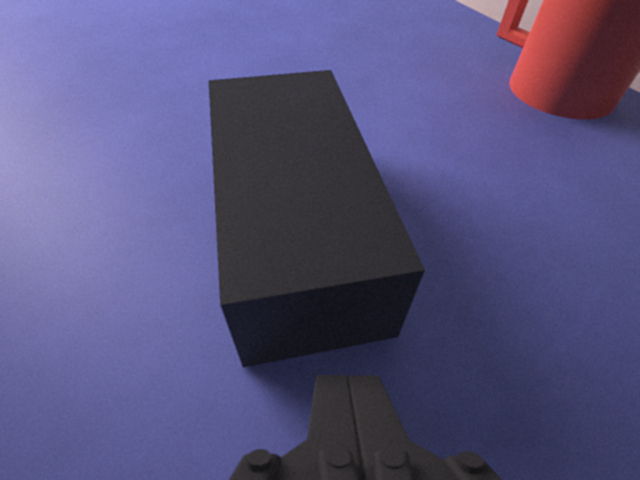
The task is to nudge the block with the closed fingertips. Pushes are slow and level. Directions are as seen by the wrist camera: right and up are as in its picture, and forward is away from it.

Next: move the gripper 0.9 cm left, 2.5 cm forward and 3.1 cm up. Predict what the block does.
It slides along with almost no turn.

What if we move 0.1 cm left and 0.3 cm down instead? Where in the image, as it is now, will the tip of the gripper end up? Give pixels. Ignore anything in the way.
(344, 410)

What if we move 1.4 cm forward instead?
(344, 383)
